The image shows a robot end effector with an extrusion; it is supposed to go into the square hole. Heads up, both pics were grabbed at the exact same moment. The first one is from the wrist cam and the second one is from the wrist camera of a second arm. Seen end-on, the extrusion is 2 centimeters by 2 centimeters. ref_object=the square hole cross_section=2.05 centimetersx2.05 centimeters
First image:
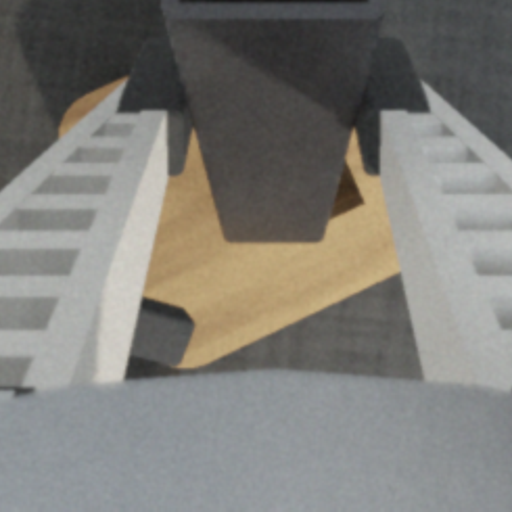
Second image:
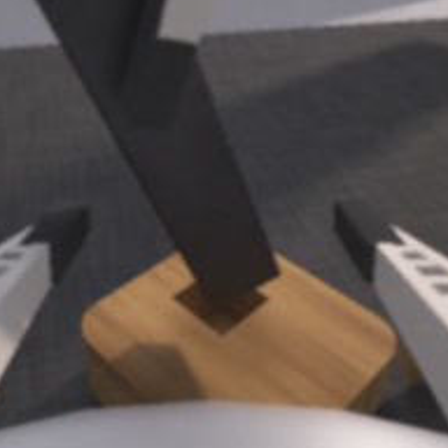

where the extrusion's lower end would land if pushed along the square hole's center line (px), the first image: (268, 177)
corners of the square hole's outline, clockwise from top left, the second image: (171, 297), (219, 264), (270, 298), (222, 337)
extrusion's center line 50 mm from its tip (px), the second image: (165, 126)
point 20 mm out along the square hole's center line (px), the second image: (223, 245)
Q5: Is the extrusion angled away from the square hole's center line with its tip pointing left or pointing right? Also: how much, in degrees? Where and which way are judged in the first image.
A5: right, 3.2°
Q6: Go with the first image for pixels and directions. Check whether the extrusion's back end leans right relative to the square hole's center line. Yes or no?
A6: no
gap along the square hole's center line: 19.6 mm
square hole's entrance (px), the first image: (304, 180)
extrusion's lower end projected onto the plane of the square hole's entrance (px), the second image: (229, 318)
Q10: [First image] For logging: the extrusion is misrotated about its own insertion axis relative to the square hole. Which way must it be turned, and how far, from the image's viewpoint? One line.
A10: counterclockwise 24.8 degrees
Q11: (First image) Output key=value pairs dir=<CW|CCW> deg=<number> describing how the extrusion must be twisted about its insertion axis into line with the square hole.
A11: dir=CCW deg=24.8
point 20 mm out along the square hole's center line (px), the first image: (314, 195)
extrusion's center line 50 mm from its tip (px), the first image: (273, 118)
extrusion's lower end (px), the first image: (273, 191)
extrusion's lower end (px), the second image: (232, 266)
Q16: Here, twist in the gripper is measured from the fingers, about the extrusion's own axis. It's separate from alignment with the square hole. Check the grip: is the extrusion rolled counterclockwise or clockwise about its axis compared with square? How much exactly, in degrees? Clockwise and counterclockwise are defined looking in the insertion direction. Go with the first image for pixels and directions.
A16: 0.0°
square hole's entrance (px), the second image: (220, 298)
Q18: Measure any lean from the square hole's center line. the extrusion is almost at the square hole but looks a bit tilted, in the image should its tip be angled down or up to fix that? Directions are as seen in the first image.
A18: its tip should be angled up.
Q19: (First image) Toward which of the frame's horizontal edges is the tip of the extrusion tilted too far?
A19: Toward the bottom edge
